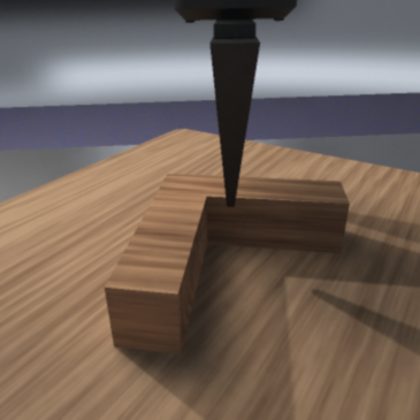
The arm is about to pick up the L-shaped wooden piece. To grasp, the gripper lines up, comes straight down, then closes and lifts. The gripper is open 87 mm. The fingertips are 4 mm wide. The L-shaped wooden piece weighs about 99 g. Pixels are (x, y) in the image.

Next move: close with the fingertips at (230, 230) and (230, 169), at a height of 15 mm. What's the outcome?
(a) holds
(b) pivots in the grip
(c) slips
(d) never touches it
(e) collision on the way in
a
